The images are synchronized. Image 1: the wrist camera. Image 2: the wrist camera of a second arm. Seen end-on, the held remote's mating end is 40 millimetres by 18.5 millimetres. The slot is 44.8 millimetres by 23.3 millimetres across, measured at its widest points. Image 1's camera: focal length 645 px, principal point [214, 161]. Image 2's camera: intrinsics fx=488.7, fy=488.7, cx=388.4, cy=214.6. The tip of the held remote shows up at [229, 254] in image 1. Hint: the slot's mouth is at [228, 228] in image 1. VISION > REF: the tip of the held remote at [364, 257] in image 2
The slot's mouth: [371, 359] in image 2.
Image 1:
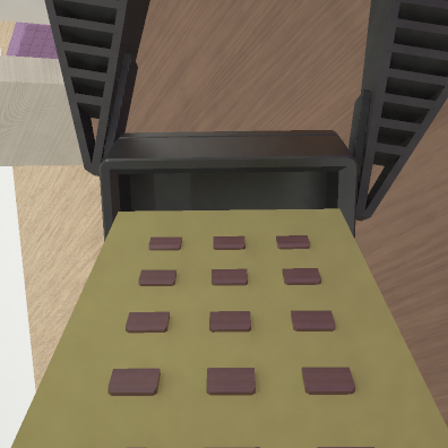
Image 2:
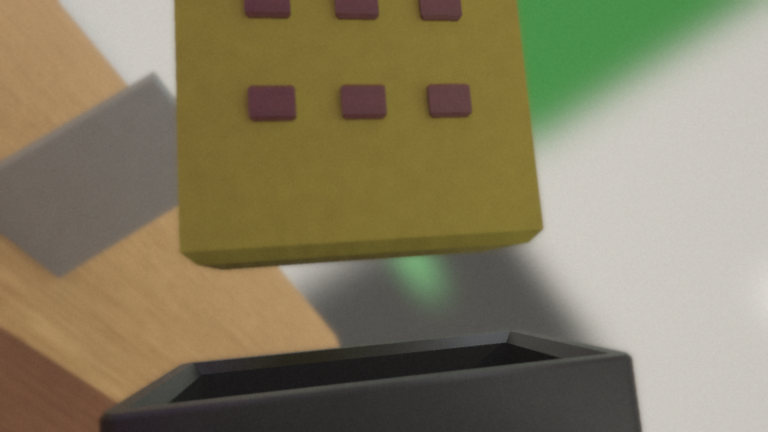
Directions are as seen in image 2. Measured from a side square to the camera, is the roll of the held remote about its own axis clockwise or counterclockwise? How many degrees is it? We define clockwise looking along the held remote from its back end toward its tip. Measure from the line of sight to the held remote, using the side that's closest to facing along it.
Counterclockwise, 7°
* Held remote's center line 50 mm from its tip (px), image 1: [231, 438]
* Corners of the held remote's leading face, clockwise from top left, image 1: [127, 215], [330, 213], [328, 291], [132, 293]
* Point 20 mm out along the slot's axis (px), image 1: [229, 271]
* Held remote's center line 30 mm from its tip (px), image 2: [348, 35]
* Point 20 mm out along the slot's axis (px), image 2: [360, 199]
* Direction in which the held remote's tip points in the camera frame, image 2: [0.08, 0.99, -0.13]
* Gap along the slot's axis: 12.6 mm
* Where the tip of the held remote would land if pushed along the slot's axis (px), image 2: [371, 359]
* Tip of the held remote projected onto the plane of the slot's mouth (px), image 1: [228, 228]
